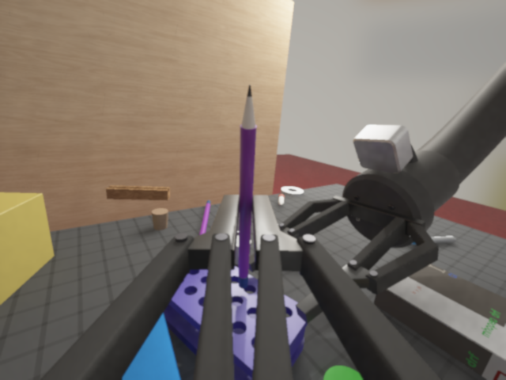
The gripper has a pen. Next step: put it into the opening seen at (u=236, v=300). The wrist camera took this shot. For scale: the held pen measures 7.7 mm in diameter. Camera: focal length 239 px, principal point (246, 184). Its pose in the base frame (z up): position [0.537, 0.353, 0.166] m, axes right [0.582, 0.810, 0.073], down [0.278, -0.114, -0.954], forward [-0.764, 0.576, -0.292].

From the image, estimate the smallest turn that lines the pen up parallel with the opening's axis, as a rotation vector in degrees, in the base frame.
[-13, -14, 0]
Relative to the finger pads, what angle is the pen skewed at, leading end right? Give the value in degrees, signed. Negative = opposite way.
-1
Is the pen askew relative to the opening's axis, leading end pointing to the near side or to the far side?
Far side
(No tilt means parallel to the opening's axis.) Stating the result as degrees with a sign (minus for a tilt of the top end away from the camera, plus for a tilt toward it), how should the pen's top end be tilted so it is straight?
-20°
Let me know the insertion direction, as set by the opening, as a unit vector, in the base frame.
[0.00, 0.00, -1.00]
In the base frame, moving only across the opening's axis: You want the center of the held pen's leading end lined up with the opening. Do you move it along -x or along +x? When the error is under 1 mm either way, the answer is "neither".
+x
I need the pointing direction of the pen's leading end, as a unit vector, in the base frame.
[-0.25, 0.23, -0.94]
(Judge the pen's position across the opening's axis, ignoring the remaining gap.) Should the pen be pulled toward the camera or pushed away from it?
pulled
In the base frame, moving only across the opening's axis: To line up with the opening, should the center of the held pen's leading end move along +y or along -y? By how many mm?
10 mm -y
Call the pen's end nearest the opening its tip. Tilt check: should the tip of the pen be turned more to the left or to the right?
left
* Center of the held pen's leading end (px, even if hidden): (243, 284)
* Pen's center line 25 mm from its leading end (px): (243, 265)
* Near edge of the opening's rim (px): (236, 306)
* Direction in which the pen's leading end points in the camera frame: [-0.03, 0.80, 0.59]
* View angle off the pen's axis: 31 degrees
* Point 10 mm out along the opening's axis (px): (237, 289)
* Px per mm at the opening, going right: 1.3
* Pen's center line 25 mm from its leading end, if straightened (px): (245, 257)
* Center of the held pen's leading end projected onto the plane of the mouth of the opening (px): (242, 290)
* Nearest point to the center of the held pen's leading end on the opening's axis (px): (236, 294)
